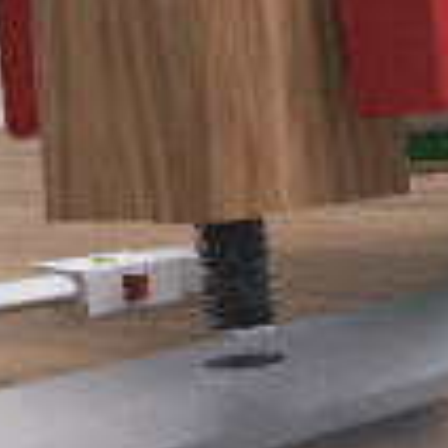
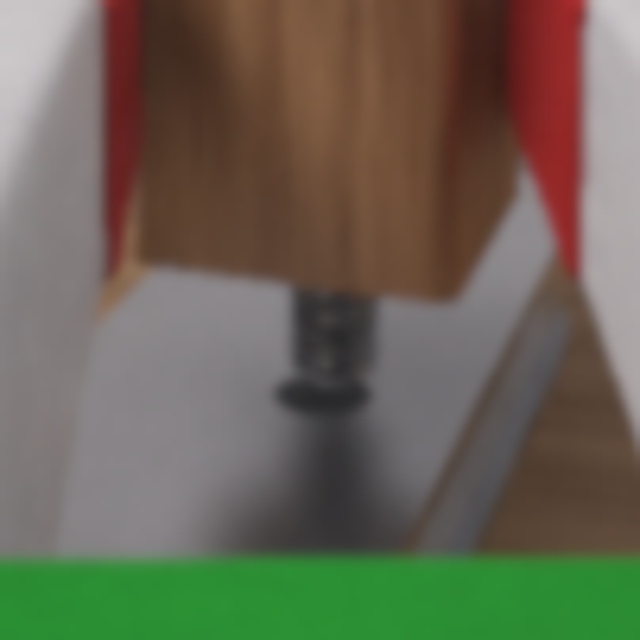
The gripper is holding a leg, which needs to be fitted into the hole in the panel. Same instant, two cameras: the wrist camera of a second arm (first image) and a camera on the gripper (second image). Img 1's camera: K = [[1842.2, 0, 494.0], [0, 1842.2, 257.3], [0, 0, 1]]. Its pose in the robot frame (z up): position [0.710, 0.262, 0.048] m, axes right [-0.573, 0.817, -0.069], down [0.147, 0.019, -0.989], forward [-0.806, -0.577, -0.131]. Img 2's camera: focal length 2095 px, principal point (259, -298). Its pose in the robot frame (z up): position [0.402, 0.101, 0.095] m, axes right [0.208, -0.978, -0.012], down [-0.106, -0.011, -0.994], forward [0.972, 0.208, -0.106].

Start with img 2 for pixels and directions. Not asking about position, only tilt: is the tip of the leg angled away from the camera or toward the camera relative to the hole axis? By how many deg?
Away, 1°
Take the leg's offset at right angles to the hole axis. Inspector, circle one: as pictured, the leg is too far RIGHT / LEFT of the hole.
Right
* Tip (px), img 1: (240, 329)
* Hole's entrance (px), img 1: (245, 360)
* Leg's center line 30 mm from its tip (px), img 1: (213, 35)
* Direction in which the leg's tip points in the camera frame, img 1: [0.07, 0.99, 0.11]
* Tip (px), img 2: (334, 365)
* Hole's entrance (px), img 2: (322, 393)
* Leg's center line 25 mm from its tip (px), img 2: (335, 85)
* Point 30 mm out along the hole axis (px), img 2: (319, 58)
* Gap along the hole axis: 3.1 mm
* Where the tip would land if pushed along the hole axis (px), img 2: (334, 399)
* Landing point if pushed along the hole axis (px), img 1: (242, 358)
